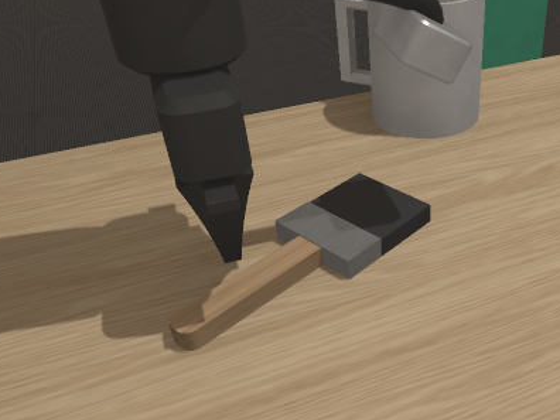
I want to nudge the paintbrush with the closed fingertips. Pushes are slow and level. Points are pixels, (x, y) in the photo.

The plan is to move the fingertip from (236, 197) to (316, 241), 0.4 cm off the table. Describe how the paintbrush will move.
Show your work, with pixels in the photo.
In the photo, it goes mostly right.
The center of mass is at (323, 241).
The push's line passes through the center of mass.
Pushing right, through the center of mass, slides it with almost no turn.
Answer: It slides along with almost no turn.
